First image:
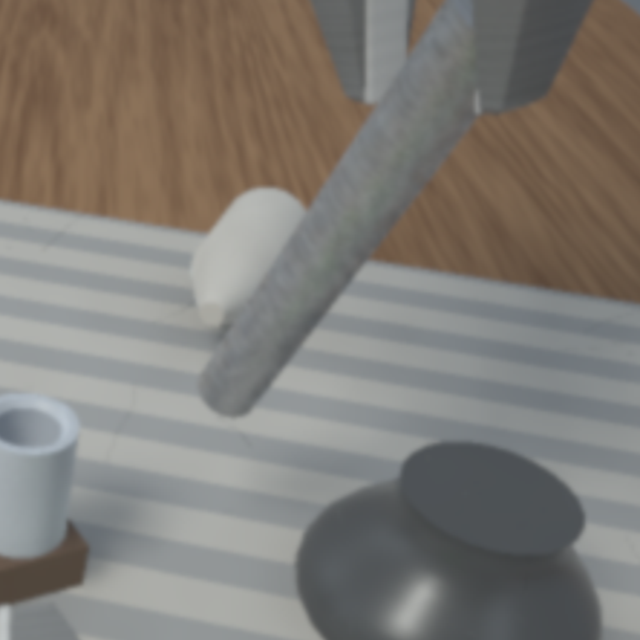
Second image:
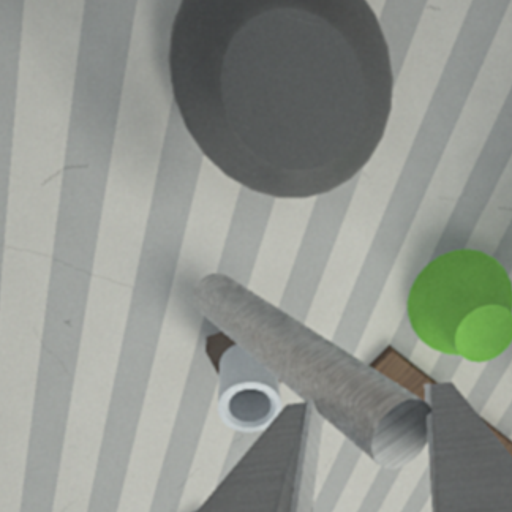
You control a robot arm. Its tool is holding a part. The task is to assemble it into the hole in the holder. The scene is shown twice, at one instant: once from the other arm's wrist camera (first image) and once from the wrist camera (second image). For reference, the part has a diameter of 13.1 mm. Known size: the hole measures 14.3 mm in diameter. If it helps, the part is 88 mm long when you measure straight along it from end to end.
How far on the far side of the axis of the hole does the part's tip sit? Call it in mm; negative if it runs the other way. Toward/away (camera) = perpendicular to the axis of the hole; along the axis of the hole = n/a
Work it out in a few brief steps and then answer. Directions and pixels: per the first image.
The first image: tip at (226, 390), hole at (28, 422)
The second image: tip at (216, 295), hole at (250, 408)
Let g be the gap along the axis, d the offset away from the first image's camera, and s the offset to the right in the first image
s ≈ 38.9 mm
In the first image it looks 10.4 mm out along the axis: 0.82 g + 0.57 d - 0.06 s = 10.4
In the second image it looks -8.0 mm across the axis (right is positive): -0.97 d + 0.26 s = -8.0
Solving: g = 2.5 mm, d = 18.7 mm
So: 18.7
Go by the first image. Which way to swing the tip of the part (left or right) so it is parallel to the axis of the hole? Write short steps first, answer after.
Tip at (226, 390)
50 mm back along its center line: (350, 217)
If it were straight, that would be at (288, 147)
The difference has a component of 66.2 px right
At about 5.96 px/mm, that's 66.2 / 5.96 = 11.1 mm
Its back end leans asin(11.1 / 50) = 13° that way, so its tip points left
So: right
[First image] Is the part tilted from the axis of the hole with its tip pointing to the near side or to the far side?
far side
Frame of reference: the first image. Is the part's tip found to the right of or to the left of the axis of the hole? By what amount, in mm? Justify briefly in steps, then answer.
Tip at (226, 390), hole at (28, 422)
Gap along the axis ≈ 2.7 mm
Pushed straight in, it lands at (224, 402)
Its miss has a component of 189.5 px right
Scale that way ≈ 4.88 px/mm
Offset = 189.5 / 4.88 = 38.8 mm
So: right, 38.8 mm
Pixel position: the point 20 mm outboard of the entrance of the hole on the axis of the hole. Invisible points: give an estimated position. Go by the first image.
(36, 334)
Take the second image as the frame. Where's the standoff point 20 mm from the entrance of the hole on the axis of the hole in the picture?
(251, 446)
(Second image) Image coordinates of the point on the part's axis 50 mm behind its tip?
(297, 355)
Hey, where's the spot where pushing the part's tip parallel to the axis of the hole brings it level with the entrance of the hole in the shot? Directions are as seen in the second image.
(216, 292)
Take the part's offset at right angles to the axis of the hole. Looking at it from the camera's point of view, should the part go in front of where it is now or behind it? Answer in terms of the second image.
behind
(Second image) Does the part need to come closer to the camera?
No.
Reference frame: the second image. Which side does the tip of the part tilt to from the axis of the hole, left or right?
left
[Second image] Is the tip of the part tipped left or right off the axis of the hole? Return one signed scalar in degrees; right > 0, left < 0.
-21
